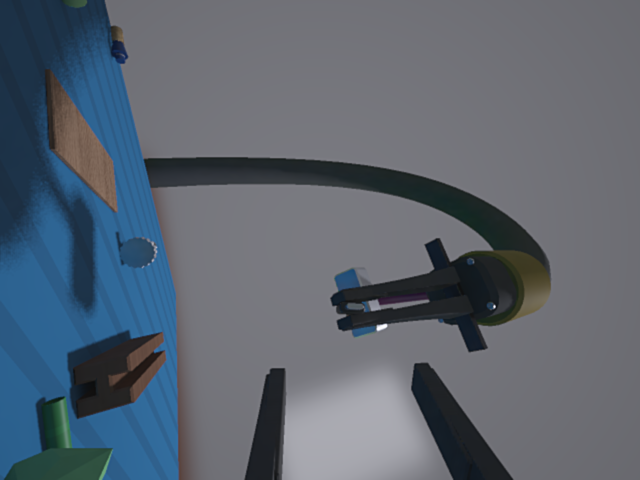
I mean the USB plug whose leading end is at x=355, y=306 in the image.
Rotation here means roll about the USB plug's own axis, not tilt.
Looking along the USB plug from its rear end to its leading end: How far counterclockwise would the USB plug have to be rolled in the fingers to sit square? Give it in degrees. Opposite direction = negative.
-16
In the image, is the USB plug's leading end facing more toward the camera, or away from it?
toward
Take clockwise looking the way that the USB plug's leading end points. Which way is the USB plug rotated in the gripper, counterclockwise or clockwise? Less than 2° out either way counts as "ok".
counterclockwise
